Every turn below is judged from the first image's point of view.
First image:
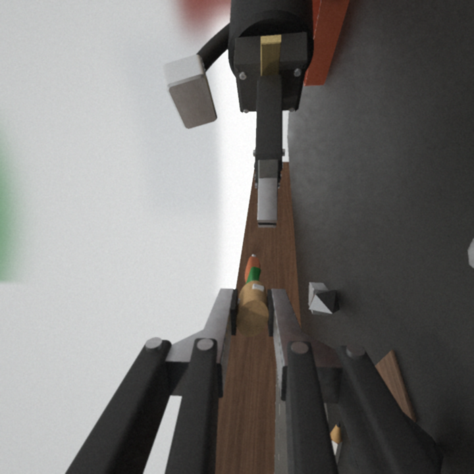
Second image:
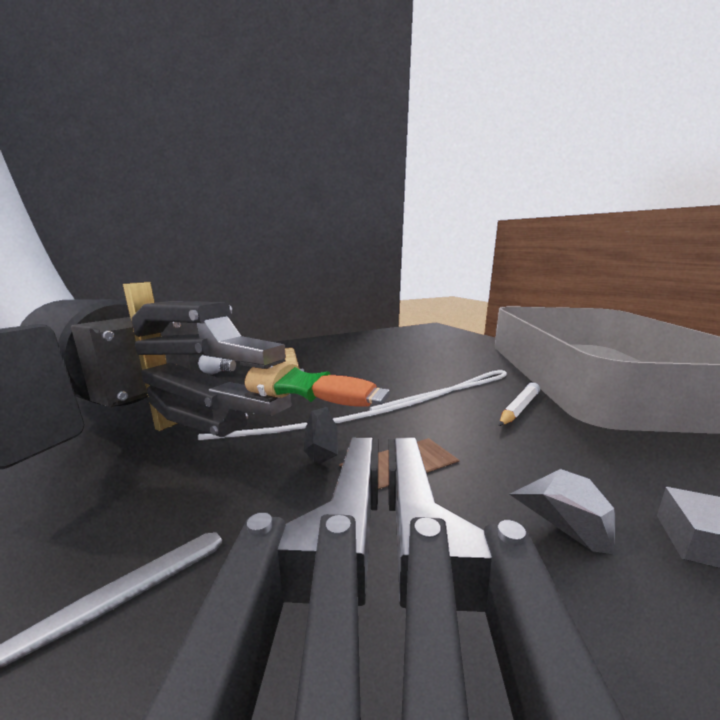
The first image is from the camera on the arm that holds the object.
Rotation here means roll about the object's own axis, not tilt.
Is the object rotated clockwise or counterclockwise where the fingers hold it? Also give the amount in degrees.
17 degrees clockwise
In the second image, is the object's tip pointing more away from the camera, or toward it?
Toward
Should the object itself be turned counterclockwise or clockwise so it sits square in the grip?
Counterclockwise
